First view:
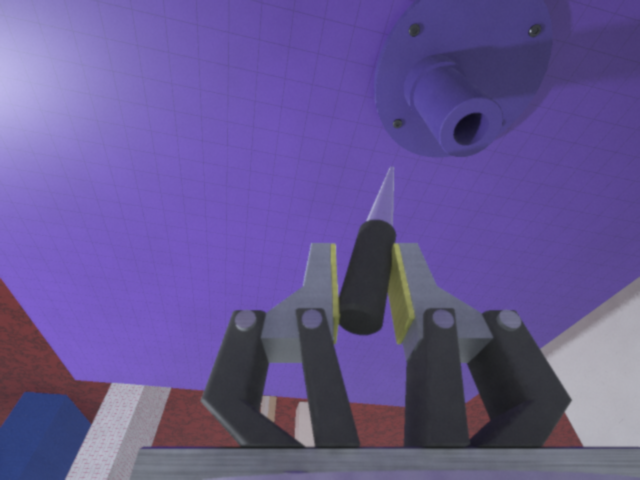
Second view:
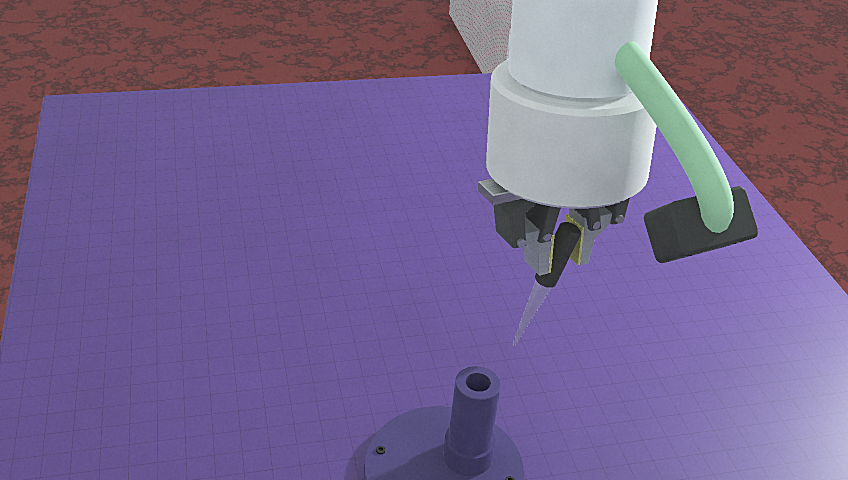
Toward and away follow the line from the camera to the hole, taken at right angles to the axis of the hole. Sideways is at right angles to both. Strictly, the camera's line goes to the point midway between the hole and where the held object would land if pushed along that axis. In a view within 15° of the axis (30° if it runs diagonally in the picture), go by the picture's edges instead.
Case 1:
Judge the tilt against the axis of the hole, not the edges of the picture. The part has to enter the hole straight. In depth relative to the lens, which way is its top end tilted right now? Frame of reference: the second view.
Away from the lens
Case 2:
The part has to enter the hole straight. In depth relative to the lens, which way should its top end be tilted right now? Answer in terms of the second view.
Toward the lens
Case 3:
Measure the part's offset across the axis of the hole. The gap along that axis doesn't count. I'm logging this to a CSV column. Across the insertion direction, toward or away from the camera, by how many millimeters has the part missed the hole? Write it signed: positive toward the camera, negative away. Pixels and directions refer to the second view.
-30
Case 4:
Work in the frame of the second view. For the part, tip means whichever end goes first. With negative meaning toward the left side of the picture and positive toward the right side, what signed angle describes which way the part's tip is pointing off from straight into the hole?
-14°
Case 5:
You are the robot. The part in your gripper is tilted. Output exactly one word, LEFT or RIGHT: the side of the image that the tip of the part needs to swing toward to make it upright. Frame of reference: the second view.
RIGHT
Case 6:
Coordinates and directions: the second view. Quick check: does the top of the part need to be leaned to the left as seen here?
Yes.
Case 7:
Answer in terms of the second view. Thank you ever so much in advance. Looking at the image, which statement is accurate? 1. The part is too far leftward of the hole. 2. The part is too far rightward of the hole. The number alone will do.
2
